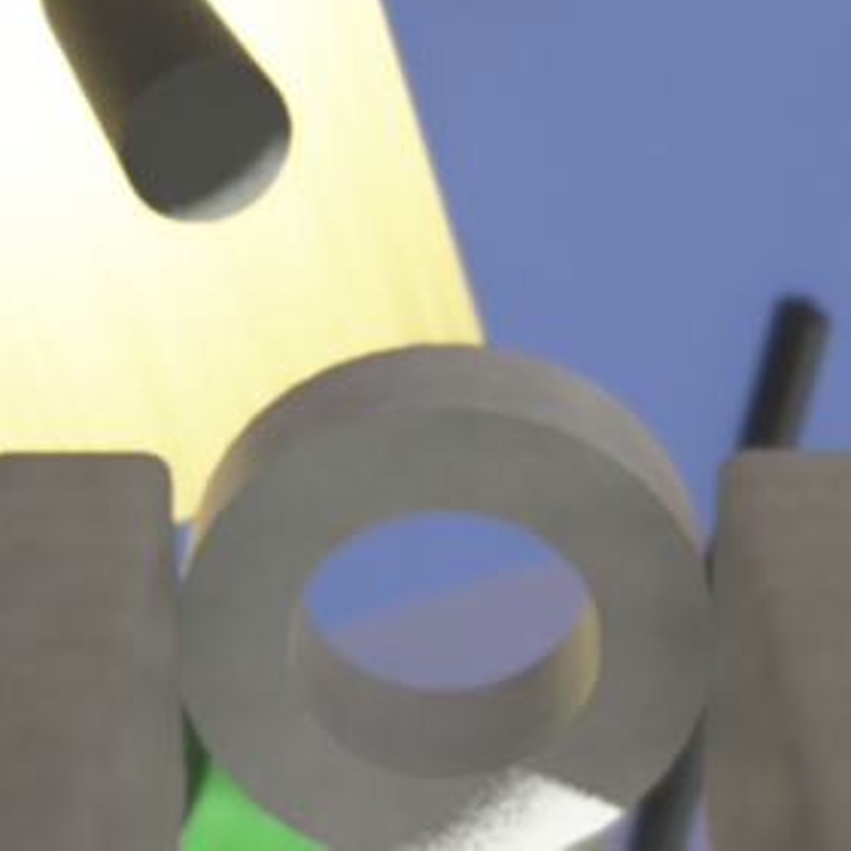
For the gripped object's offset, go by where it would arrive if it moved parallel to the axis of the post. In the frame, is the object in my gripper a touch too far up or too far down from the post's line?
down
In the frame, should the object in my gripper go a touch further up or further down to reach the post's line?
up
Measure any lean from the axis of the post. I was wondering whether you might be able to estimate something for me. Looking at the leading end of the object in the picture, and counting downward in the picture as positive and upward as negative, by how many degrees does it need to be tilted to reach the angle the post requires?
+3°
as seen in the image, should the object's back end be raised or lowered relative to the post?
it should be raised.
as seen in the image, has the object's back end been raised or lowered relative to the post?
it's been lowered.
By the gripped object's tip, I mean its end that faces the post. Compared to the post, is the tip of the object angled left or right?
Right.
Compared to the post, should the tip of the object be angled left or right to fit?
Left.
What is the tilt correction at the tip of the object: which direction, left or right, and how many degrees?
Left, 21°
